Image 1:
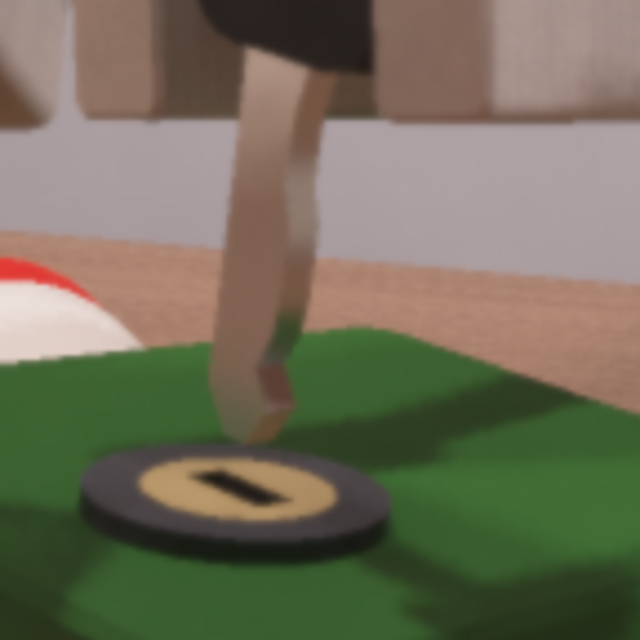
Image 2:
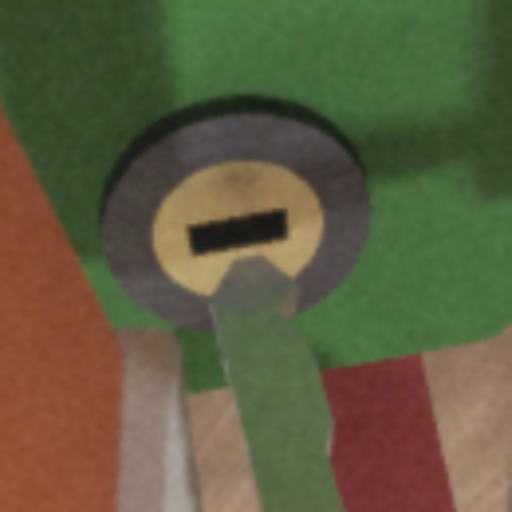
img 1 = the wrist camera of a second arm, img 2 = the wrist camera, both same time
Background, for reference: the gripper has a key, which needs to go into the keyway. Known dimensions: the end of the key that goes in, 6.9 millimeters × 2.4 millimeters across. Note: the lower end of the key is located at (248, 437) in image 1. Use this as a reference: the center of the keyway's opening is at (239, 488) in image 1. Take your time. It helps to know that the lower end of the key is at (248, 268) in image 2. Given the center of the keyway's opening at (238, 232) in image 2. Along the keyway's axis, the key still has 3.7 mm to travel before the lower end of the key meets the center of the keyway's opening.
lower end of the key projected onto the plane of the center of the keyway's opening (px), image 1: (243, 489)
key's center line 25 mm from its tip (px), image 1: (294, 68)

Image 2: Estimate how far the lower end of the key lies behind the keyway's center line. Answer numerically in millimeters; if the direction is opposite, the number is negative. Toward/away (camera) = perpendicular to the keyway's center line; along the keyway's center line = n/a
-0.2

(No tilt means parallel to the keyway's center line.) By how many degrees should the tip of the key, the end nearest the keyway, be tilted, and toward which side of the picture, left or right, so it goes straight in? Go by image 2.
3° to the right

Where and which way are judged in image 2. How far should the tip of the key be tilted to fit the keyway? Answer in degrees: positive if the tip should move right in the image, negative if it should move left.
+3°

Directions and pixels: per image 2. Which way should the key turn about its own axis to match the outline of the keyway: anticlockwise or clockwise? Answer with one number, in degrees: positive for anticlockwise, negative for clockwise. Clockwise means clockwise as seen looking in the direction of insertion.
3
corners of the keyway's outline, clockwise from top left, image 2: (185, 225), (286, 206), (290, 239), (191, 257)
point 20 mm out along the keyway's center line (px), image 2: (279, 451)
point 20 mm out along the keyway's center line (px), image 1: (267, 196)
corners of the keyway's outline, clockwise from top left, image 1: (184, 475), (221, 469), (295, 501), (258, 508)
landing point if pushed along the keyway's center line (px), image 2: (241, 229)
